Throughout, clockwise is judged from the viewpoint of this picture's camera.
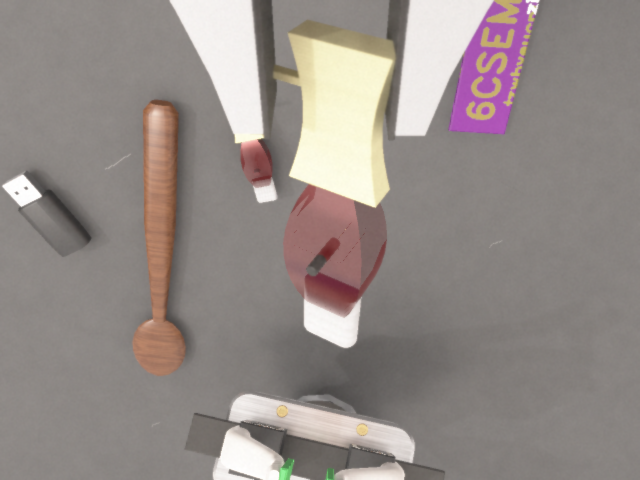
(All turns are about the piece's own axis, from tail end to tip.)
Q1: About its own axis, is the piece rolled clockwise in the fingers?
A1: Yes
